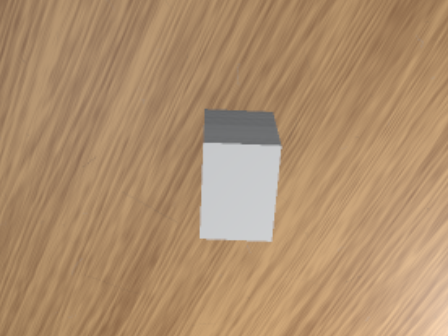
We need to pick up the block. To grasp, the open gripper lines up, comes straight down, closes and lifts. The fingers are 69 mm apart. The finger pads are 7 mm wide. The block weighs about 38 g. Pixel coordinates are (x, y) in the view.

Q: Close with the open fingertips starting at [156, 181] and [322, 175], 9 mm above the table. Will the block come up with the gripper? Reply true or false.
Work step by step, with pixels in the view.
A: Way in: clear.
The fingers overlap it by 30 mm from their tips.
Width at the pads: 27 mm
Once gripped, the pads press on it head-on.
Weight: about 38 g
Center of mass: [237, 173], 7 mm horizontally from the middle of where it's gripped
The pads can hold that.
Answer: true
